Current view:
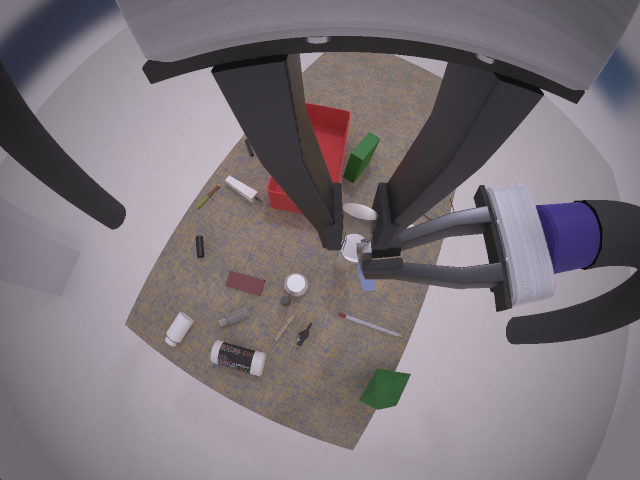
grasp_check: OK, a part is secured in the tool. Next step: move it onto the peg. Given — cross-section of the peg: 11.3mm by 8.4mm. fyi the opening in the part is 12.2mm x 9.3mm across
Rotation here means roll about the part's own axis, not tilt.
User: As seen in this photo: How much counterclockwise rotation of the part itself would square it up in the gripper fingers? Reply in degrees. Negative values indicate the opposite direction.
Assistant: 20
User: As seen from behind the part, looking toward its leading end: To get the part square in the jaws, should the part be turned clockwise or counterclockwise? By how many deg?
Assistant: counterclockwise, 20°
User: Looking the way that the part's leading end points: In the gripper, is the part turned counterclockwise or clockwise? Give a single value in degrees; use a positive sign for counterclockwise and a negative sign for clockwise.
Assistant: -20
